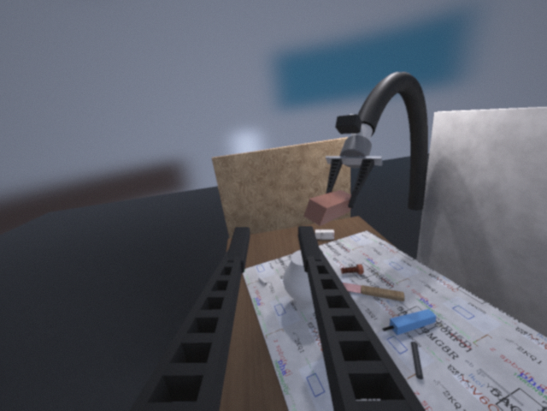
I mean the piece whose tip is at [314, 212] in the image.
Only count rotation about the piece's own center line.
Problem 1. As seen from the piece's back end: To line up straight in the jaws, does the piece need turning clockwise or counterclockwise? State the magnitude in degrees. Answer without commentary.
Clockwise, 19°
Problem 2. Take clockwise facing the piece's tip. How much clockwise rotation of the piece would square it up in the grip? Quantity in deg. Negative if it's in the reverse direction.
-19
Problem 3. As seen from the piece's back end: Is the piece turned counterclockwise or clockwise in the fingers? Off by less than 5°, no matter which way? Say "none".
Counterclockwise
